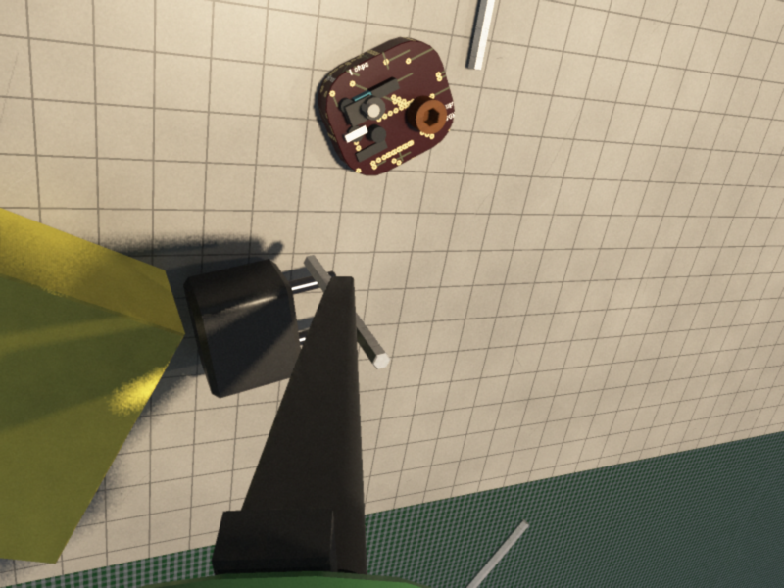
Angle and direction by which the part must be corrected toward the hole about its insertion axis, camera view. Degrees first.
19° counterclockwise
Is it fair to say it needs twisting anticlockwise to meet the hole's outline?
Yes
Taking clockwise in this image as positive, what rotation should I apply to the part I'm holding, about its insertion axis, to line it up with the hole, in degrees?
-19°
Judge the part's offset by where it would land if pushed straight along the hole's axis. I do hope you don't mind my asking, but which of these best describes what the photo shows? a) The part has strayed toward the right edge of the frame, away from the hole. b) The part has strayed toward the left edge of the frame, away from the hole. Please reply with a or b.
b
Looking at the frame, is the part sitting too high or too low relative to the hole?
Too low
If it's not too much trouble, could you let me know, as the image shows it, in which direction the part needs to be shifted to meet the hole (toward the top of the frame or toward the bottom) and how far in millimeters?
Toward the top of the frame, 35.5 mm
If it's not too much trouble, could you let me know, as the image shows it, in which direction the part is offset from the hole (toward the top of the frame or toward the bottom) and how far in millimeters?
Toward the bottom of the frame, 35.5 mm
